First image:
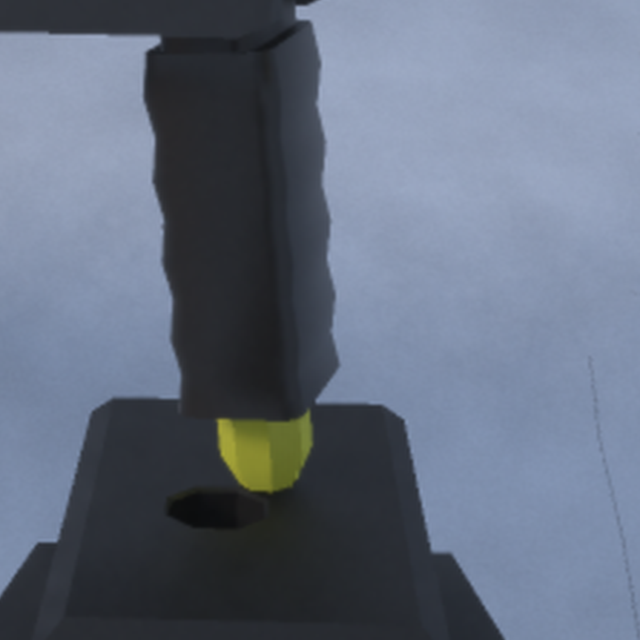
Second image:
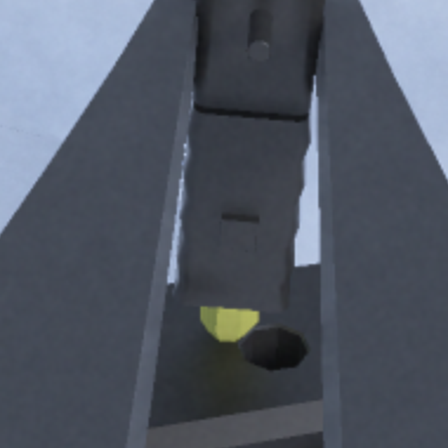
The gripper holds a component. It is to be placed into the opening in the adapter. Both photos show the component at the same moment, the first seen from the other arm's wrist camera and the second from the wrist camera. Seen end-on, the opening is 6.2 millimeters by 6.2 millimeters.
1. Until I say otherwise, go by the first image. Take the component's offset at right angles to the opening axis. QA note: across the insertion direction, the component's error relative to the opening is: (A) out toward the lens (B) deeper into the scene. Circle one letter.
B

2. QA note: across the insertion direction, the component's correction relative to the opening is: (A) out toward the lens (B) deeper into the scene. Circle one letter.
A

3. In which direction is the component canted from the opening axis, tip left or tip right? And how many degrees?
Right, 6°

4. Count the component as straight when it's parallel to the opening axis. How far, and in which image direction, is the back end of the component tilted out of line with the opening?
6° to the left

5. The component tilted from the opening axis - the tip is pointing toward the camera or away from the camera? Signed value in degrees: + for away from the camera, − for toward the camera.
+1
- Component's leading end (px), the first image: [269, 479]
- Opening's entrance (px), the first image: [217, 507]
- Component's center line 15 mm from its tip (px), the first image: [250, 263]
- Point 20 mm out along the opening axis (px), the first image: [222, 202]
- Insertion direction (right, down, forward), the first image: [-0.03, 0.89, 0.46]
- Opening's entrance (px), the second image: [274, 346]
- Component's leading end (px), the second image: [227, 327]
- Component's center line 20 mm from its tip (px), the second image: [244, 170]
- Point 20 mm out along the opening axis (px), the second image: [285, 175]
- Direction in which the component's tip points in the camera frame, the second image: [-0.10, 0.84, 0.52]
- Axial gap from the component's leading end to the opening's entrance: 0.4 mm
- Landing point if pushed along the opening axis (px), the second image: [227, 330]
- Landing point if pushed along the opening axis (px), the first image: [269, 484]
